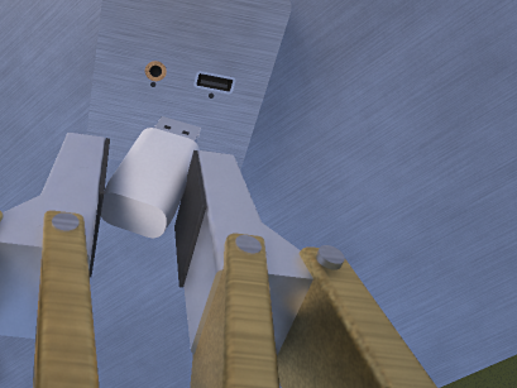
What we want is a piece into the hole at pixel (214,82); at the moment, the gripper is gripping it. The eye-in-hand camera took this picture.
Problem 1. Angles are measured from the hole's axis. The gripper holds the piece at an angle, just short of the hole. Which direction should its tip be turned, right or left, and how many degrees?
Left, 11.1 degrees
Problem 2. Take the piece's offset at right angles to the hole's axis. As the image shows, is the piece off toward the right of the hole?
No
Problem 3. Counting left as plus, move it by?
-10.6 mm
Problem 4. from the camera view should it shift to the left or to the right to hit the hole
to the right
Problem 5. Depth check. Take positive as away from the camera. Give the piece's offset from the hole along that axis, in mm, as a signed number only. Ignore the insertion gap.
-2.5
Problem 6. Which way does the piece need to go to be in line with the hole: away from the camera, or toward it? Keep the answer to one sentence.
It needs to go away from the camera.
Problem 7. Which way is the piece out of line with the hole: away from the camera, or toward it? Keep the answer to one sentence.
It is out of line toward the camera.
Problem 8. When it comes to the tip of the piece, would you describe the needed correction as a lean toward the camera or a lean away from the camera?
Toward
